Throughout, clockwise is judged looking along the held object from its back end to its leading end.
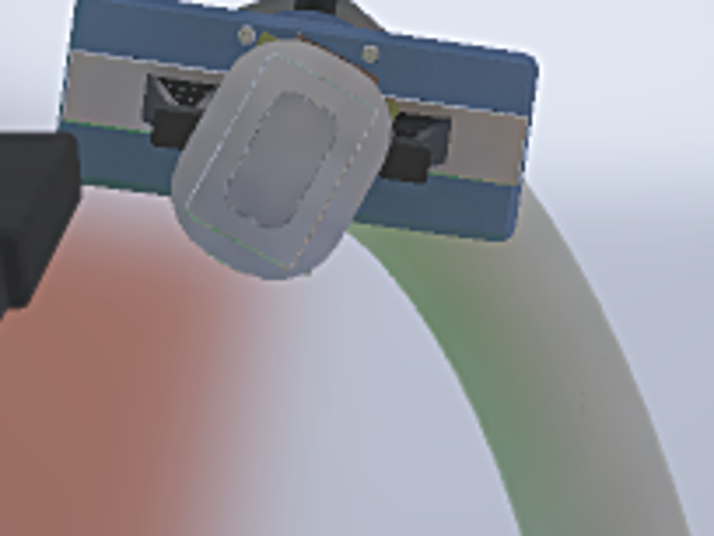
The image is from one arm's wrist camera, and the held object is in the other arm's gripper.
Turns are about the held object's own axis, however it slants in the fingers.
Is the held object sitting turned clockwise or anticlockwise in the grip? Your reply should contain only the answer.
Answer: anticlockwise
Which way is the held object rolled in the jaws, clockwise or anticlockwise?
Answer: anticlockwise
